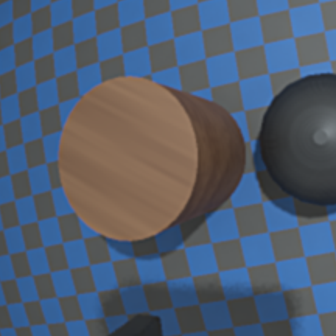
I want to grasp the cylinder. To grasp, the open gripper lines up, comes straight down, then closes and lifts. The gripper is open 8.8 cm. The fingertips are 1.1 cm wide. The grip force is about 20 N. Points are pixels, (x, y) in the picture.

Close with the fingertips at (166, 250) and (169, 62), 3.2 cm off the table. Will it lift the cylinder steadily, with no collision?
Yes
